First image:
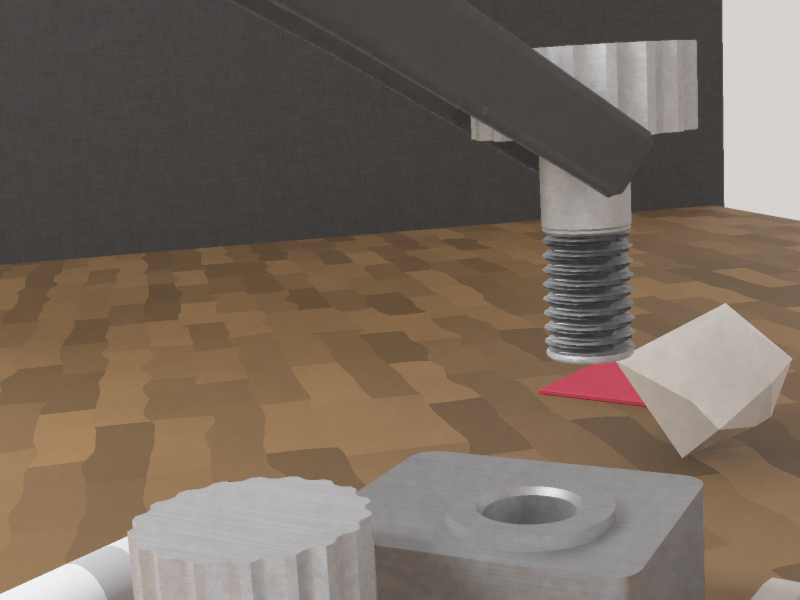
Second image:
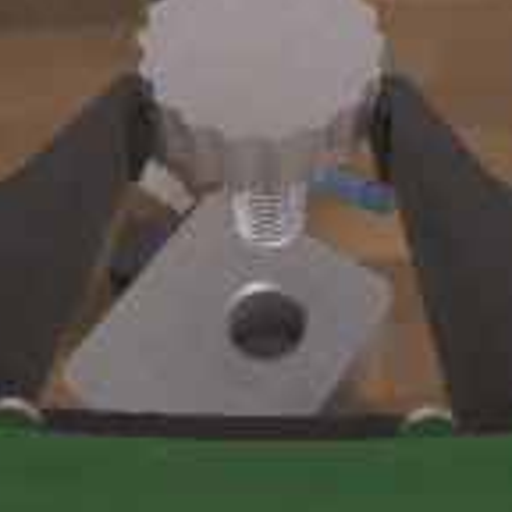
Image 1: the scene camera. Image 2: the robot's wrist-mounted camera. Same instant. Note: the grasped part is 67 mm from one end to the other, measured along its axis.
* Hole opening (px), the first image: [529, 504]
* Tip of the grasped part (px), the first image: [590, 354]
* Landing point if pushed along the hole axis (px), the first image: [594, 499]
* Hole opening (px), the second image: [266, 321]
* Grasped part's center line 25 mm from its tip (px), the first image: [586, 242]
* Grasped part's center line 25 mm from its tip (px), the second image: [264, 160]

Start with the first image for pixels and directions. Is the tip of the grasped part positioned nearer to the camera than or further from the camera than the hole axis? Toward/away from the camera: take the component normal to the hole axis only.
Further

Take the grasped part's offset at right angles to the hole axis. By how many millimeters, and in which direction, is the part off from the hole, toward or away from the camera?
2.6 mm away from the camera
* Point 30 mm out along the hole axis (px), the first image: [524, 376]
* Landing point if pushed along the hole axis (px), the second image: [269, 274]
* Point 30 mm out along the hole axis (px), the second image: [263, 274]
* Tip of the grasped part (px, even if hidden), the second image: [266, 215]

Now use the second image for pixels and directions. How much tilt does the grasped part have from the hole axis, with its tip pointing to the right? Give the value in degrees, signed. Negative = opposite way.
0.0

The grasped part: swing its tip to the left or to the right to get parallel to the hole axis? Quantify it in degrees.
0.0°

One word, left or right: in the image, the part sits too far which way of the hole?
right

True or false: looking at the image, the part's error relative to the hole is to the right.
True
